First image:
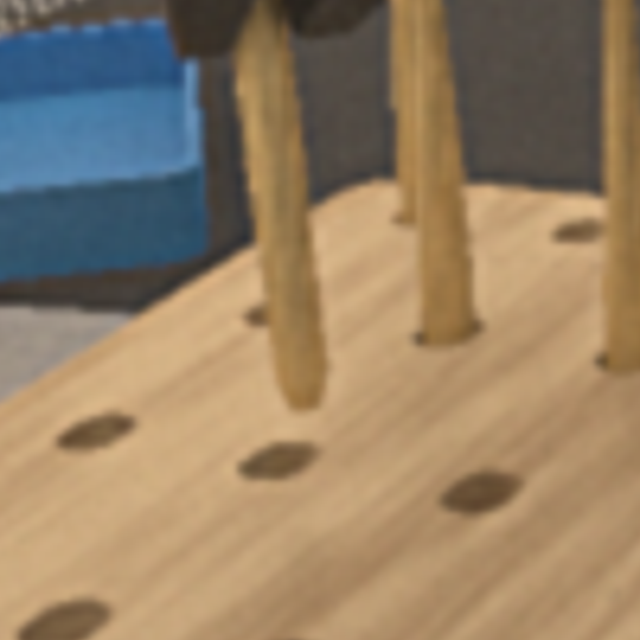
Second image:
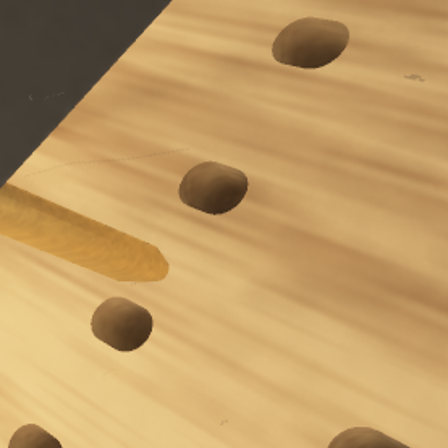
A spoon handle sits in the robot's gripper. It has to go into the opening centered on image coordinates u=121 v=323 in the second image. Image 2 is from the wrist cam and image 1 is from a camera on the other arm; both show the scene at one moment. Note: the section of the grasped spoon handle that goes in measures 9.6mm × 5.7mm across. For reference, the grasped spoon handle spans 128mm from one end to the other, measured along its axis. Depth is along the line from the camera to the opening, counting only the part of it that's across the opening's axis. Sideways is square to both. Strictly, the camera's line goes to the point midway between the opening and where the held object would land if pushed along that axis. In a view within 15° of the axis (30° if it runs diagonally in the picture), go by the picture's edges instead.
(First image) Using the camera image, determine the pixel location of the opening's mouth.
[280, 460]
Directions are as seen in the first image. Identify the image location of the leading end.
[306, 407]
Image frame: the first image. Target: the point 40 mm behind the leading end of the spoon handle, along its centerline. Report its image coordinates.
[262, 58]
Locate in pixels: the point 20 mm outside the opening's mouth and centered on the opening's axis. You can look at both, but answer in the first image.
[266, 303]
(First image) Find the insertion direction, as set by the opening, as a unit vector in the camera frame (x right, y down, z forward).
[0.12, 0.87, 0.48]
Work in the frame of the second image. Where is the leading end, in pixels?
[154, 271]
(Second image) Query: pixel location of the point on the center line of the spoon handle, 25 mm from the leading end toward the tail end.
[31, 220]
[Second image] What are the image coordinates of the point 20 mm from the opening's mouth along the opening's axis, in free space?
[53, 281]
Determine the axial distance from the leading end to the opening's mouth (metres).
0.0112 m
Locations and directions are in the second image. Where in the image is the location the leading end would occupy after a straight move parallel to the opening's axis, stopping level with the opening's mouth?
[189, 296]
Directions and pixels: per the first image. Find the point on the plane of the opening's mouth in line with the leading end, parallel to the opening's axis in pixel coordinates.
[313, 497]
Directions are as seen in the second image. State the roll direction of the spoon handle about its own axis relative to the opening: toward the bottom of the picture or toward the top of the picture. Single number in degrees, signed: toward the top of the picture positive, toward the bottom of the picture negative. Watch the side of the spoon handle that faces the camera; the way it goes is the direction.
22
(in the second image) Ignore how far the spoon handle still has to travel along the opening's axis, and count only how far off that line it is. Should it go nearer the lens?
No
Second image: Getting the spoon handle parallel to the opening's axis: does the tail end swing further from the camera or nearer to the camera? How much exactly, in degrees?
nearer, 9°
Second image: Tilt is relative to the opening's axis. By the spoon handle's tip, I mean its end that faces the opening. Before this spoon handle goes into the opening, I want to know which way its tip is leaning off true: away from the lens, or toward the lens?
Toward the lens
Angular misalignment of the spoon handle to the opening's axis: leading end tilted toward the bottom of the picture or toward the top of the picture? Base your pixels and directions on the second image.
up
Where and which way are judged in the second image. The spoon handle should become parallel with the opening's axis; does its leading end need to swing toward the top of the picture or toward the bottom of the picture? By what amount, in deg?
down, 9°
